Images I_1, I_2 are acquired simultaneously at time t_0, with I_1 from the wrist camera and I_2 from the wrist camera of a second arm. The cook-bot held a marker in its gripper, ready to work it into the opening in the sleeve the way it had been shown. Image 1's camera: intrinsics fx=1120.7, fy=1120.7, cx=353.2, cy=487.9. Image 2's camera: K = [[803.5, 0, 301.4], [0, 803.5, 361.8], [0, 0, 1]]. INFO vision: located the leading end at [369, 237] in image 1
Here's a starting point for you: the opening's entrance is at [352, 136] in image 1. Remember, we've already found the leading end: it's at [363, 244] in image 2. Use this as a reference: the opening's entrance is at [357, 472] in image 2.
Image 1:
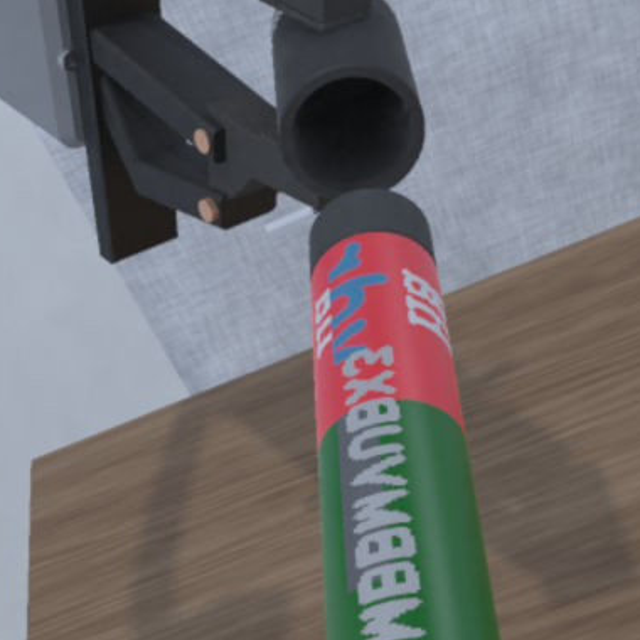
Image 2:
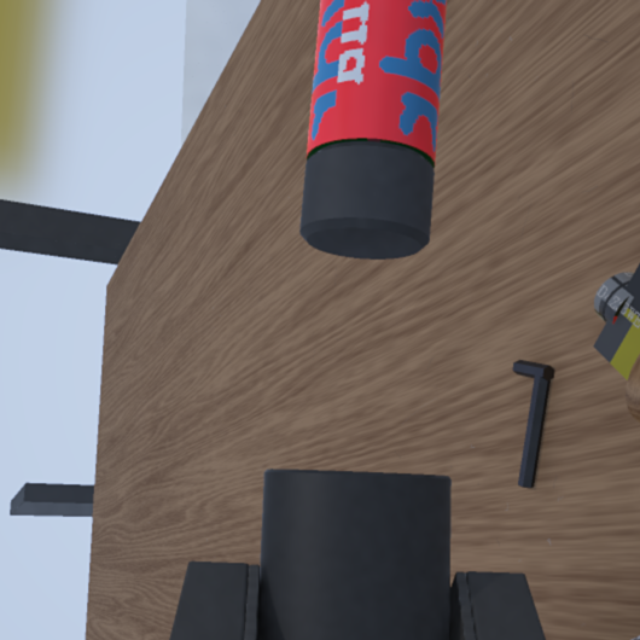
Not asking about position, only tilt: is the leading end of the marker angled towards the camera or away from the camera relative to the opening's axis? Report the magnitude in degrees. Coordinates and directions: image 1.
2° towards
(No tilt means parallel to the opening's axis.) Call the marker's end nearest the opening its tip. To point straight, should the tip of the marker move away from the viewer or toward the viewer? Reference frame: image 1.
away
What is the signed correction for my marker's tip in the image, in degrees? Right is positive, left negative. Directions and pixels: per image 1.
-2°
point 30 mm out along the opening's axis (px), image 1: [370, 237]
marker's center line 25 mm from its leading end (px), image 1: [381, 353]
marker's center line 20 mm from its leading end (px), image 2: [375, 101]
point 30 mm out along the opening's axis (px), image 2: [363, 245]
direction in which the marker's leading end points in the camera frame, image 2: [-0.09, 0.99, -0.12]
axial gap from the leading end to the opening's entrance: 30.1 mm
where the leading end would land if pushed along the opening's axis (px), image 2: [357, 472]
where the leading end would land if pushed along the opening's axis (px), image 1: [351, 136]
